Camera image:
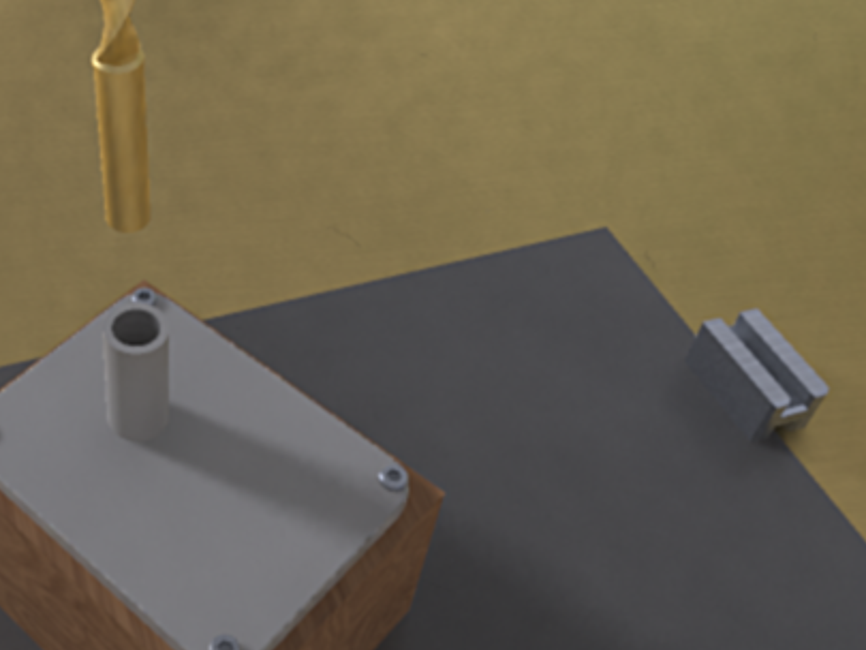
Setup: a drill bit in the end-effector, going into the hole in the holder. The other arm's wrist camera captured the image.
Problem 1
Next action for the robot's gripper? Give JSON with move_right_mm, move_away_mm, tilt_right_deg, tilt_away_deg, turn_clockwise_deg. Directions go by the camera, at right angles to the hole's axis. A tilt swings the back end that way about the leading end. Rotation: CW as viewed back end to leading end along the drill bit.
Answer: {"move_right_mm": 1.1, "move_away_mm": 1.0, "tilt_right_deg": 1, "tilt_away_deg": 2, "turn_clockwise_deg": 0}
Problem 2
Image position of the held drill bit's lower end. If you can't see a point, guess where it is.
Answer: [128, 219]
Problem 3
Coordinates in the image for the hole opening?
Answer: [135, 327]
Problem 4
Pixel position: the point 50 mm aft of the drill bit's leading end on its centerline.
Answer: [116, 32]
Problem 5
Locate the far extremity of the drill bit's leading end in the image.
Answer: [128, 206]
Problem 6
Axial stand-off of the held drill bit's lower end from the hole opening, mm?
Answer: 37 mm
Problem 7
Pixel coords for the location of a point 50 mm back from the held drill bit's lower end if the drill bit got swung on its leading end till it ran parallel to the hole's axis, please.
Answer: [123, 25]
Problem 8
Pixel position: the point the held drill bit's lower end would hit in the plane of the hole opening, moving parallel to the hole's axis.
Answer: [131, 331]
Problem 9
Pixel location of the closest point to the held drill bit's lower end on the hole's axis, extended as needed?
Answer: [133, 216]
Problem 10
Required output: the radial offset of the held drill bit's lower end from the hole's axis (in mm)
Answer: 2 mm
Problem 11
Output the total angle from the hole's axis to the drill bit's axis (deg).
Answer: 2.6°
